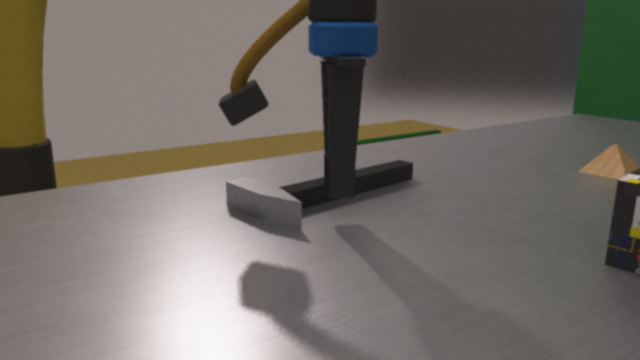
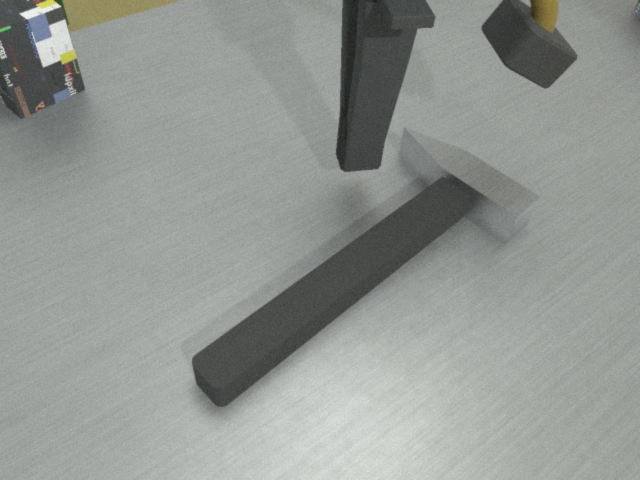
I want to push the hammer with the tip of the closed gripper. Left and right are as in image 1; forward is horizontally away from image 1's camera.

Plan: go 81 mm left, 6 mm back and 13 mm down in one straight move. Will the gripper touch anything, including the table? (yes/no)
yes
